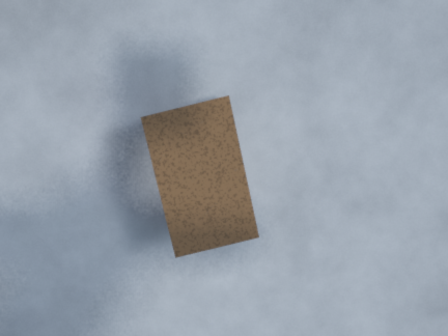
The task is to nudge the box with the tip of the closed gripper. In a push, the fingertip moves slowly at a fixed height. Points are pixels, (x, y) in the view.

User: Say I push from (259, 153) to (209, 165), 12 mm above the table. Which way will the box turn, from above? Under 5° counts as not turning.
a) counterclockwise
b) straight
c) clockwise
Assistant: b
